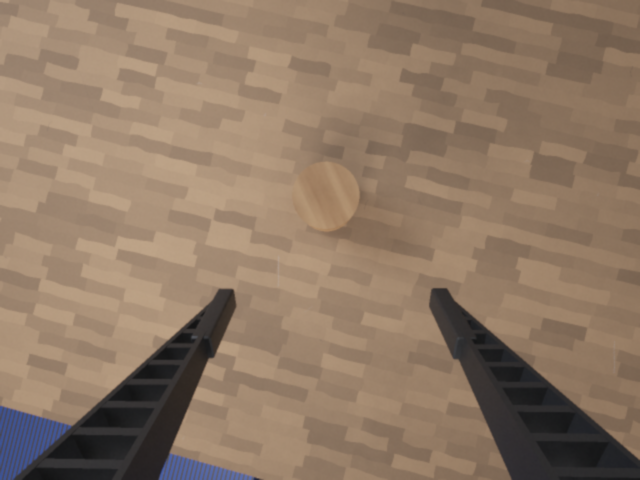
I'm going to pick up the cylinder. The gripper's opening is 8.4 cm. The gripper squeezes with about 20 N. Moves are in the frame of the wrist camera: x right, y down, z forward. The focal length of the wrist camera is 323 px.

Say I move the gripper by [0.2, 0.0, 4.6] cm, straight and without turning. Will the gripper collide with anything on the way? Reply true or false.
false
